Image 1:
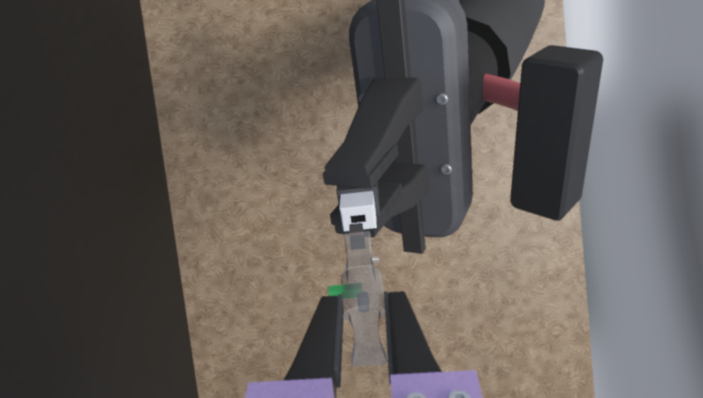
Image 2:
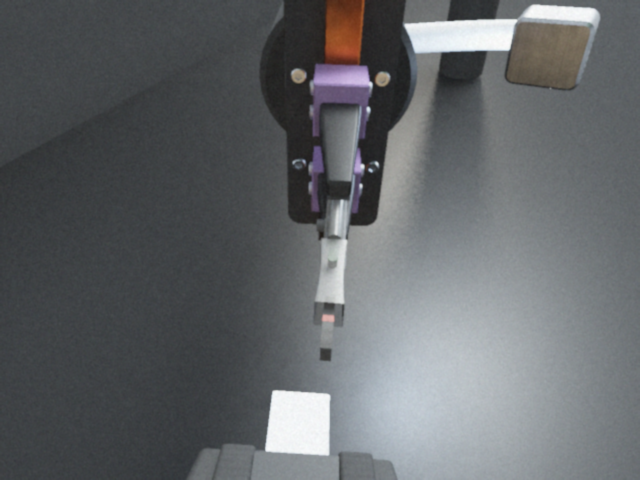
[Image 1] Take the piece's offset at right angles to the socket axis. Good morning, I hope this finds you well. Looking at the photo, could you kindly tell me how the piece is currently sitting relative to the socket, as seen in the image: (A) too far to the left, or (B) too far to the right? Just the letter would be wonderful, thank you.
A
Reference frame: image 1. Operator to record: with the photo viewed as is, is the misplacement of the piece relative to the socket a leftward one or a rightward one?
Leftward
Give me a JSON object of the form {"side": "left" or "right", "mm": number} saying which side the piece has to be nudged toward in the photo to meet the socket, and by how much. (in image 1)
{"side": "right", "mm": 0.7}
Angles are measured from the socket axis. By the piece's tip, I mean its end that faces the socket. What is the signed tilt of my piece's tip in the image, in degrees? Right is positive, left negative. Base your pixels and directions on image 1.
-3°
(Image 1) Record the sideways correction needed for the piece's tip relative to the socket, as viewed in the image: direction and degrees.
Right, 3°
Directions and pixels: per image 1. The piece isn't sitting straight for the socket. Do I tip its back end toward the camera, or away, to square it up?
Away
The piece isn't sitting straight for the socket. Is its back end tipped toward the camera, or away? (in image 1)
Toward
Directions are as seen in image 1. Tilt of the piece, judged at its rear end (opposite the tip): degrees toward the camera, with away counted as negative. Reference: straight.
3°
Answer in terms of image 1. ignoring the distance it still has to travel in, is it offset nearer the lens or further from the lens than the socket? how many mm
nearer the lens, 4.2 mm
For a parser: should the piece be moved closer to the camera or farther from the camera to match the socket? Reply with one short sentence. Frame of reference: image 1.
It should be moved farther from the camera.
